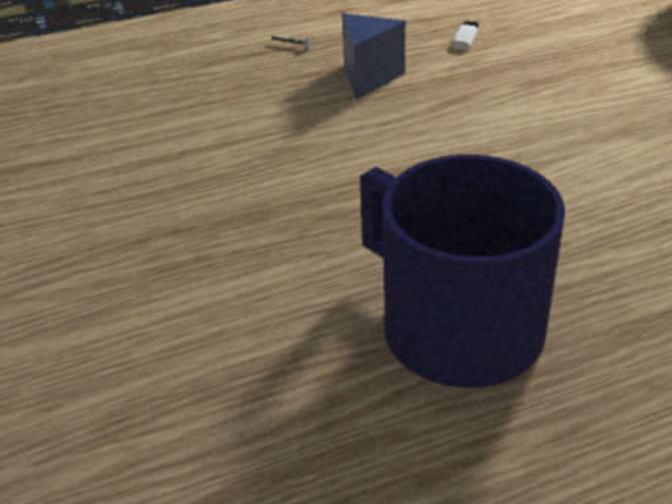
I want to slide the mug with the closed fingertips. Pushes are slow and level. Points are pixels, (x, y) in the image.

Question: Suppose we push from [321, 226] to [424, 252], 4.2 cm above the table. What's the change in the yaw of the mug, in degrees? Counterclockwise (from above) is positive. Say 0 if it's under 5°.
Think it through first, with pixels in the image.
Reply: In the image, it goes mostly right.
The center of mass is at [459, 275]. Projected to the push's height, it's at [460, 261].
The push's line passes through the center of mass.
Pushing right, through the center of mass, slides it with almost no turn.
Answer: 0
